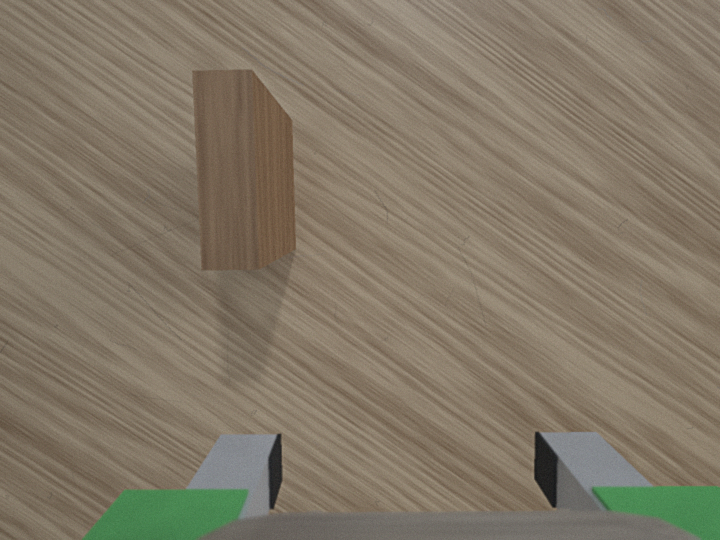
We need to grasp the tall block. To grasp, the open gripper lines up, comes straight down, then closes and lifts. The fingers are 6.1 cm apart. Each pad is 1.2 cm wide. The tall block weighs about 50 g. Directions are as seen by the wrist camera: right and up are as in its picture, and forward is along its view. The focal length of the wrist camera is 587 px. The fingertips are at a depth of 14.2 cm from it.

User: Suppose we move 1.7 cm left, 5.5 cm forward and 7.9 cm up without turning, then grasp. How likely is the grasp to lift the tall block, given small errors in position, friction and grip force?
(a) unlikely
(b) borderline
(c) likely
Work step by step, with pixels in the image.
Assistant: Open fingertips: [251, 168] and [433, 166]
Their height above the table: 5.8 cm
Way in: a finger hits the tall block at [197, 179].
Answer: a
